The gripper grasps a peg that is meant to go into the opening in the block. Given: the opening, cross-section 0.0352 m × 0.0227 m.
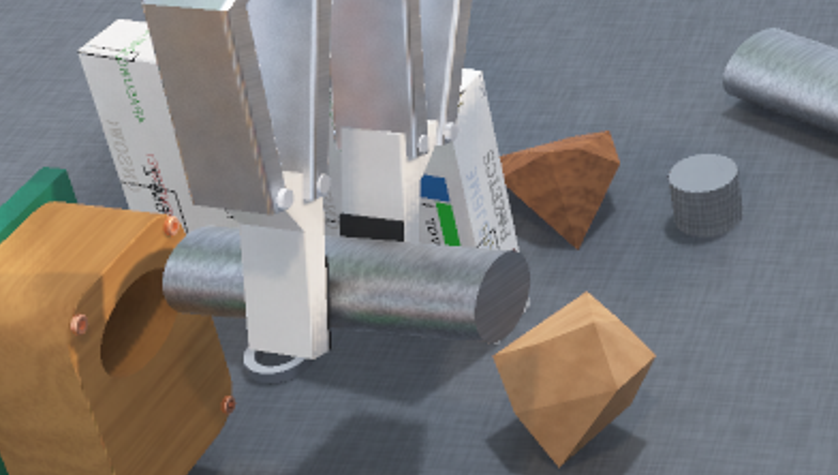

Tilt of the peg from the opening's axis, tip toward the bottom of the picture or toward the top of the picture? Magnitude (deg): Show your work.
Tip at (199, 269)
50 mm back along its center line: (378, 285)
If it were straight, that would be at (373, 291)
The difference has a component of 6.5 px toward the top of the picture
At about 4.11 px/mm, that's 6.5 / 4.11 = 1.6 mm
Its tail end leans asin(1.6 / 50) = 2° that way, so its tip points toward the bottom of the picture
=> down, 2 degrees
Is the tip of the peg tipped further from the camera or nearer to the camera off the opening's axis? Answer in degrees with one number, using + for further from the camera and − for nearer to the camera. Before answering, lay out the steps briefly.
If it were straight, the peg would be seen about 56° from end-on
It's seen about 59° from end-on
Its tail end leans 59 - 56 = 3° further from the camera, so its tip points nearer to the camera
=> -3
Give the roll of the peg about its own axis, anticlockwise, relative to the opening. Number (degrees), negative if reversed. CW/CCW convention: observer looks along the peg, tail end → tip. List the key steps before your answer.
Across its tip, its midline runs from (196, 229) to (201, 308)
Matched to the opening, that would run from (188, 235) to (209, 302)
So it's rolled about 21° clockwise
=> -21
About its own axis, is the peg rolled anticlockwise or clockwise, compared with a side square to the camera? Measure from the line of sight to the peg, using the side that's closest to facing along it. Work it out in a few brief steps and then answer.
Across its tip, its midline runs from (196, 229) to (201, 308)
Square to the camera, that would run from (203, 228) to (194, 310)
So it's rolled about 18° anticlockwise
=> anticlockwise
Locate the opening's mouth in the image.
(141, 322)
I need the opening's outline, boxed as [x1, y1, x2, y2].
[100, 268, 179, 377]
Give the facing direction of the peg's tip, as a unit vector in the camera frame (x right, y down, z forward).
[-0.95, -0.07, 0.30]
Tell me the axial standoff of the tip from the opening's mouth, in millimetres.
12.5 mm
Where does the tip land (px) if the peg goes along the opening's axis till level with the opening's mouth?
(157, 264)
